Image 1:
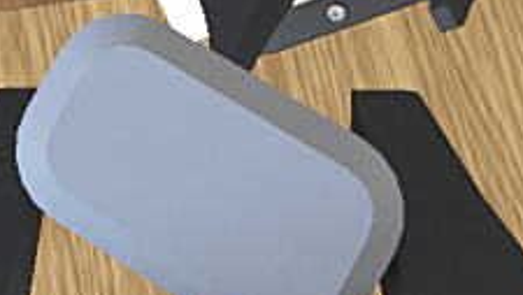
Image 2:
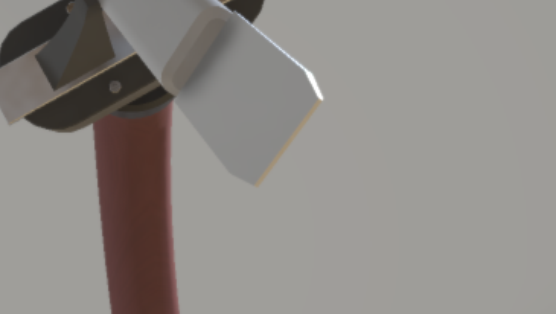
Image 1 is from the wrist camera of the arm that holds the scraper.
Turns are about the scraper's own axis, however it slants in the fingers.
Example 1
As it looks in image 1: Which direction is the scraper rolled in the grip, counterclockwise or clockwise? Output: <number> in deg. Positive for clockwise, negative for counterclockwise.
30.7
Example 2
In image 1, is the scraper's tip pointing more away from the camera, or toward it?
away
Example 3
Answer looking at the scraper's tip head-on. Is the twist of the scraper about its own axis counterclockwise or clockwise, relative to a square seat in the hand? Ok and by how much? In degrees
30.7° counterclockwise
